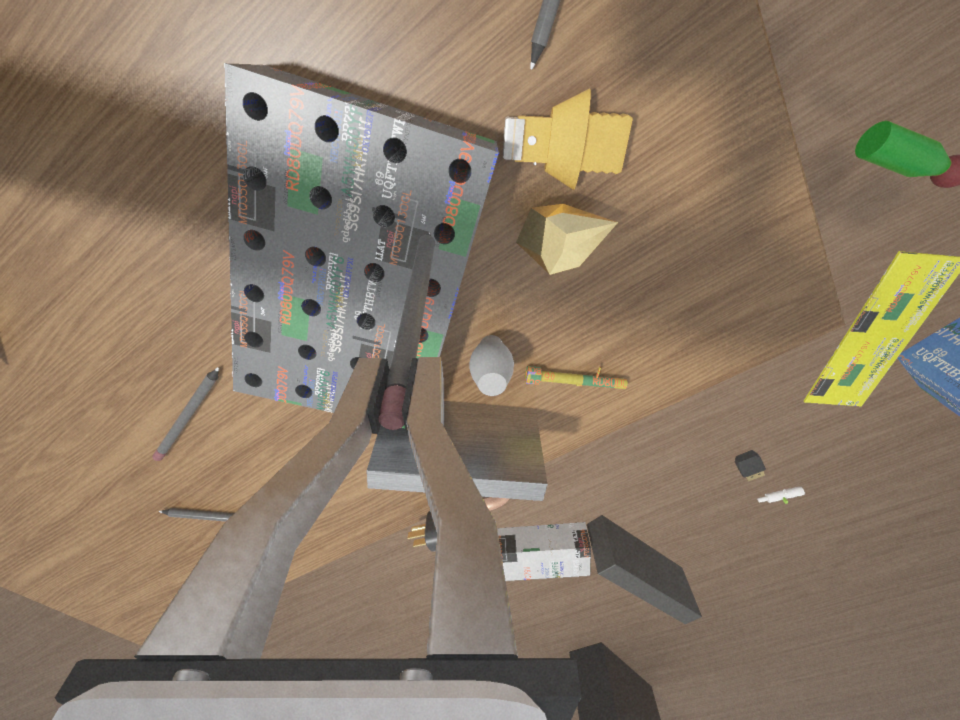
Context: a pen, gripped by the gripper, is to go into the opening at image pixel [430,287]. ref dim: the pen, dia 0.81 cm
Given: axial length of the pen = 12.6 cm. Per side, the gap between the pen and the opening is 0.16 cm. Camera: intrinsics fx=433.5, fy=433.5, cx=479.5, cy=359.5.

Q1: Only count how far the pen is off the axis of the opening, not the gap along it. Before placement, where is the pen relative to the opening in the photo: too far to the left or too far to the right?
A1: It's too far to the left.

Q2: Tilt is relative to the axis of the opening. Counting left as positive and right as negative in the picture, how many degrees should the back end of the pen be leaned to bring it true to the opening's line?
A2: 3°

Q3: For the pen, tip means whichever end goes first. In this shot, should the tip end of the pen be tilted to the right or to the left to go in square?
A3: It should be tilted to the right.

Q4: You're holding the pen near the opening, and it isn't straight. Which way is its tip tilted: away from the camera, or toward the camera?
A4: toward

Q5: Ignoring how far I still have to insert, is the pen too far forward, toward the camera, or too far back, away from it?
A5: It's too far forward.

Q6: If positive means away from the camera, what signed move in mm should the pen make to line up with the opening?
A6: +31.5 mm
